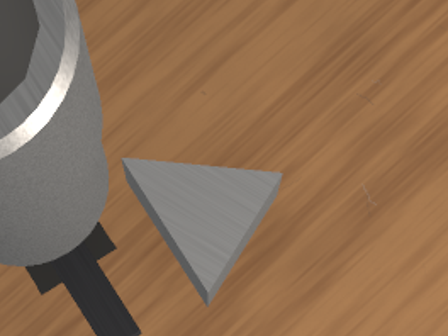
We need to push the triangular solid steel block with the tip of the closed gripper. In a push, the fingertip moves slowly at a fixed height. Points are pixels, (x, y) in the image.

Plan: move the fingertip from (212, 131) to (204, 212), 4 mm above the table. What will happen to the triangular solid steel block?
It slides along with almost no turn.
